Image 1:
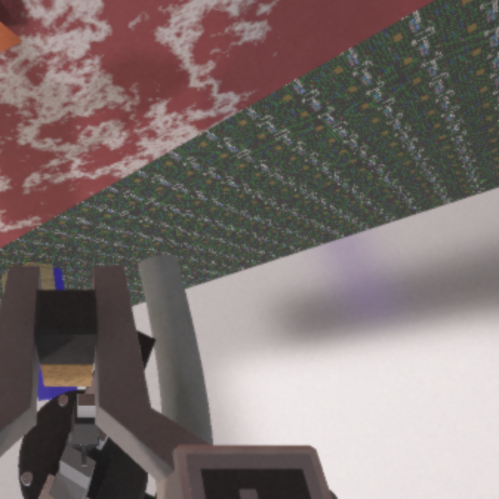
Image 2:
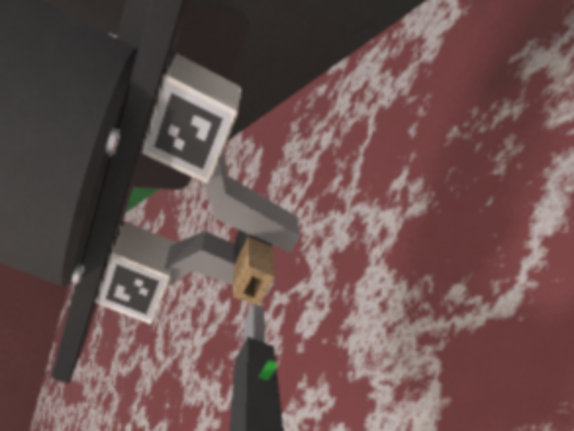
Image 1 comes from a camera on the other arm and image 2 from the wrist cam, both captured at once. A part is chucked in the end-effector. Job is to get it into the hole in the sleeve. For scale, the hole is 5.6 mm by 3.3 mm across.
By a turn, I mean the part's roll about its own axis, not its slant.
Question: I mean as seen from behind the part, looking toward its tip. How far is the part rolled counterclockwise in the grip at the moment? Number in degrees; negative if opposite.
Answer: -27
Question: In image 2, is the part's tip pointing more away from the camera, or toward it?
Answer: Away
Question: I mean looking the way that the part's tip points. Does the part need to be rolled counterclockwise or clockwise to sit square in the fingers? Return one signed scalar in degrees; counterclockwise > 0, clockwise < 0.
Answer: 27
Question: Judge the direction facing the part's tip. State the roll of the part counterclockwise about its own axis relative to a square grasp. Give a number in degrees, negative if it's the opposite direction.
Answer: 27
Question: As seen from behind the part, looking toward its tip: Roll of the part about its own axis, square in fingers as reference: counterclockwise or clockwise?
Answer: Clockwise
